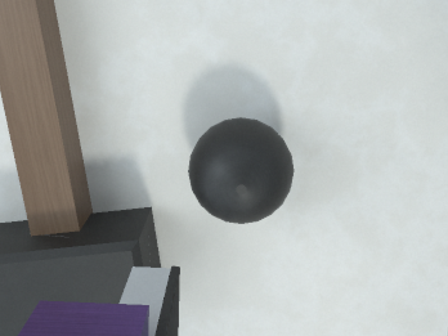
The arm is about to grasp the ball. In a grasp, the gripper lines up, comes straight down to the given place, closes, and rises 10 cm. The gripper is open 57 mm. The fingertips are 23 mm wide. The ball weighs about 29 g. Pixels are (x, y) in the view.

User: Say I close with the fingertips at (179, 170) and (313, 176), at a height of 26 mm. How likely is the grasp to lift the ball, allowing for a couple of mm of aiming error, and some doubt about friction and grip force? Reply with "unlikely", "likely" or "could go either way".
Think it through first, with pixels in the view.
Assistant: Way in: clear.
The fingers overlap it by 19 mm from their tips.
Width at the pads: 43 mm
Once gripped, the pads press on it about 10° from head-on.
Weight: about 29 g
Center of mass: (241, 170), 0 mm horizontally from the middle of where it's gripped
The pads can hold that.
Answer: likely
